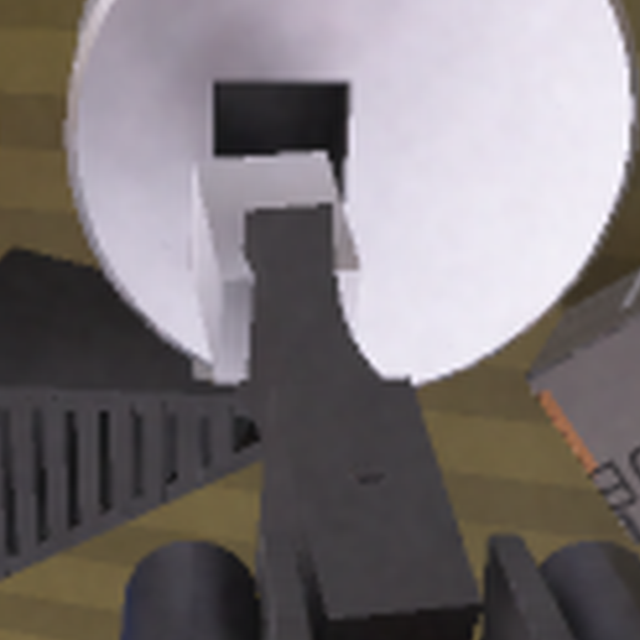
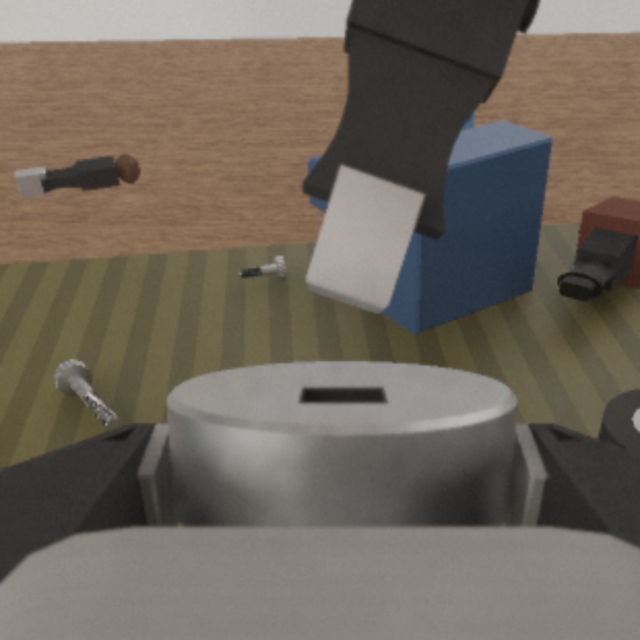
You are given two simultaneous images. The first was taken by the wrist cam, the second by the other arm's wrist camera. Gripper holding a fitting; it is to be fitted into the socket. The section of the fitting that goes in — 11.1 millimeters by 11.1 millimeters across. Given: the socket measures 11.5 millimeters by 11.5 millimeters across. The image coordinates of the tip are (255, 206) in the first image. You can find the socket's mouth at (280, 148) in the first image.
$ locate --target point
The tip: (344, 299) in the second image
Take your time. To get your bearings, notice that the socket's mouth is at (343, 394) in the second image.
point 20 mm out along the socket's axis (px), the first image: (290, 234)
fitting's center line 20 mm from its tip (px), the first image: (299, 373)
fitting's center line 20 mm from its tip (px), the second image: (392, 150)
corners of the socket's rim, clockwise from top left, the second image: (305, 387), (381, 387), (385, 403), (301, 403)
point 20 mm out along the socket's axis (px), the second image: (343, 249)
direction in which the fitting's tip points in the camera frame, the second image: [-0.31, 0.94, 0.15]
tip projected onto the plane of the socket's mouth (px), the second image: (344, 398)
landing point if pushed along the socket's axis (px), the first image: (250, 150)
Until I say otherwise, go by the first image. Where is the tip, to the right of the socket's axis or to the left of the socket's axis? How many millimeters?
2.7 mm left
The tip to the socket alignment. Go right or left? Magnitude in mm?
2.7 mm right
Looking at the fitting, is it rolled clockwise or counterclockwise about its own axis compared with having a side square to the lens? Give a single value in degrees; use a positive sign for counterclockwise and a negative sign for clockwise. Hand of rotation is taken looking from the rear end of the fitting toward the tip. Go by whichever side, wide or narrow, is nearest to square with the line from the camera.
-15
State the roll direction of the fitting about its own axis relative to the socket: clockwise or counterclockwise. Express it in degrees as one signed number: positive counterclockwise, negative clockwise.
0
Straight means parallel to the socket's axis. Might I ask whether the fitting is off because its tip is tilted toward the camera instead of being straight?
Yes
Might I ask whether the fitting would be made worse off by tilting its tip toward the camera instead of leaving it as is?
Yes
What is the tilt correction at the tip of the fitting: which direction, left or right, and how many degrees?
Right, 6°
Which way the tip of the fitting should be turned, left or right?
It should be turned to the right.
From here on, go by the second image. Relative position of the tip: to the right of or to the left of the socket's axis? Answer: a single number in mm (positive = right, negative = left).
0.2
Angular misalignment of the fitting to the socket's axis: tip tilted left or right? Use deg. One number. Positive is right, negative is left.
-18
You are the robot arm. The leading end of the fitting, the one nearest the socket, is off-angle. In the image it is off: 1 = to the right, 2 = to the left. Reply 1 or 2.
2
